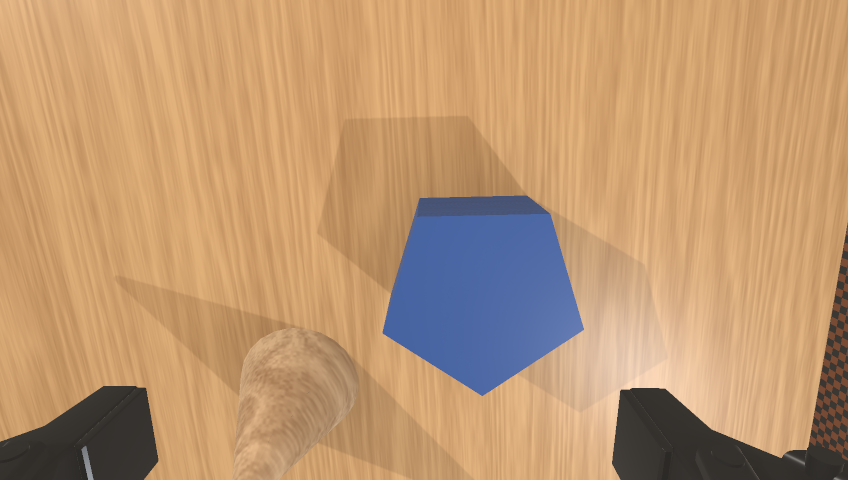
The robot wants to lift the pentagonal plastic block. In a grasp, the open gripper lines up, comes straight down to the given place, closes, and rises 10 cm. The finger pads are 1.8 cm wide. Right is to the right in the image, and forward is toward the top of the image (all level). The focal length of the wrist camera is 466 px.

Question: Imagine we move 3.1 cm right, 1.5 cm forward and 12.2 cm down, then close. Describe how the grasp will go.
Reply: It's held firmly, and lifts cleanly.
